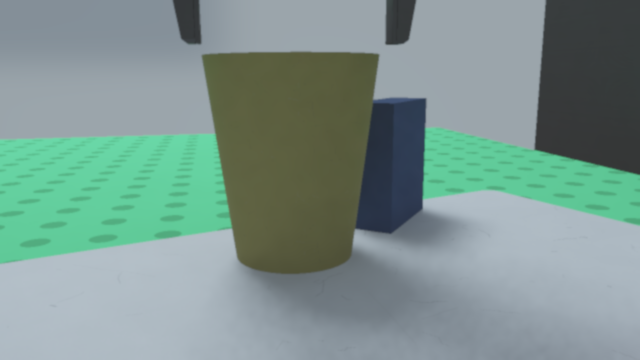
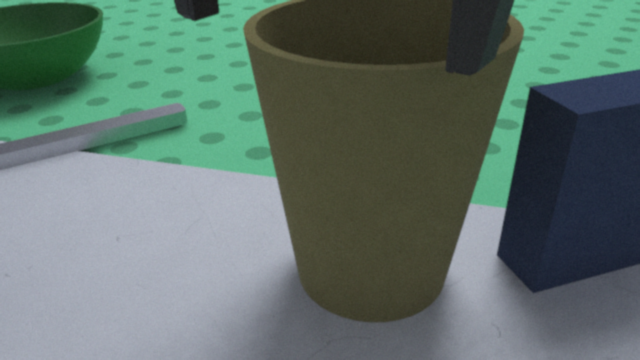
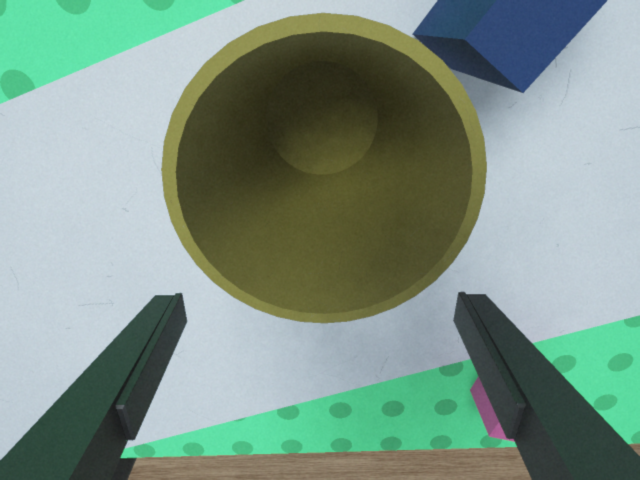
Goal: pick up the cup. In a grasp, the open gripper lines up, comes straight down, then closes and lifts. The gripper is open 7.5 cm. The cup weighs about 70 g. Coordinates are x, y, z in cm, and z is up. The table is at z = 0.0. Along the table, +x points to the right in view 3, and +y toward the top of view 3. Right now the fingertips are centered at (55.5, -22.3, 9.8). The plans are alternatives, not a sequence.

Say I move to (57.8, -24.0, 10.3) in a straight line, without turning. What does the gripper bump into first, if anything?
Nothing

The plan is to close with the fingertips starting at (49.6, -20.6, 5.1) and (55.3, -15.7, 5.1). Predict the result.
A finger hits the cup on the way in.

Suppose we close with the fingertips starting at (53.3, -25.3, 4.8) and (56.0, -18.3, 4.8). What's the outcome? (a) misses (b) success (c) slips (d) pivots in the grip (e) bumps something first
b
